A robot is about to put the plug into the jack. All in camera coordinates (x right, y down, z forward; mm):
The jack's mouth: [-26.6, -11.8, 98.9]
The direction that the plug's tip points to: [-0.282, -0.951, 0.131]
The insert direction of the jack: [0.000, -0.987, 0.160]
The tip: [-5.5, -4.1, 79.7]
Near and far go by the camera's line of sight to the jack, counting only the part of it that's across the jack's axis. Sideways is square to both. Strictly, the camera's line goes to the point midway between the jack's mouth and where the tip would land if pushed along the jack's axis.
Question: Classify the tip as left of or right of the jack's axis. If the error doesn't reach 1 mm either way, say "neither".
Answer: Right

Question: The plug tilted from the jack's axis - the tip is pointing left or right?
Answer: Left

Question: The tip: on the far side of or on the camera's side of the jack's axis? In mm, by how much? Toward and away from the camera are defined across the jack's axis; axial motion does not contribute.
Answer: 21.3 mm to the camera's side
